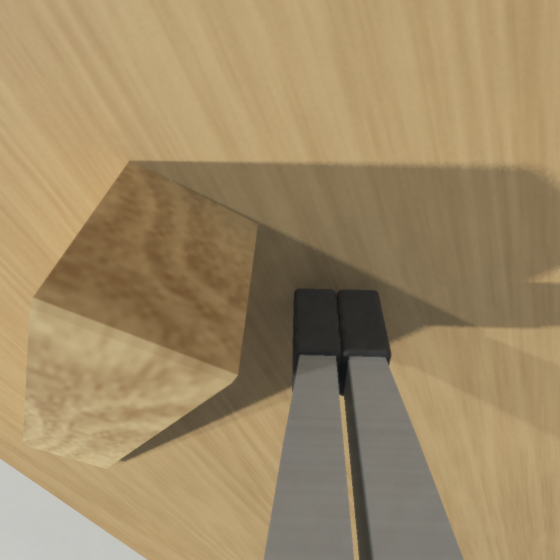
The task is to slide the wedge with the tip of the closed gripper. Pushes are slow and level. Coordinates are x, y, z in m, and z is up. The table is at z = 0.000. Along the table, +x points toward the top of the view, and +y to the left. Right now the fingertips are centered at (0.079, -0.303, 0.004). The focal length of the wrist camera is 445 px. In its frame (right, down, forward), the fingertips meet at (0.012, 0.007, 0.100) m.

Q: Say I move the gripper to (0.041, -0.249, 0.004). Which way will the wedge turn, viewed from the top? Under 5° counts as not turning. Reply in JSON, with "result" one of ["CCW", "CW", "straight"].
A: {"result": "CW"}

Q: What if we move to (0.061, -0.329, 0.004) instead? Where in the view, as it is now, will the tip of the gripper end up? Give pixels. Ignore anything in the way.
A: (432, 366)

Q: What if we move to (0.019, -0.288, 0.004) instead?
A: (270, 453)

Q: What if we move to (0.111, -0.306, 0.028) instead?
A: (384, 263)
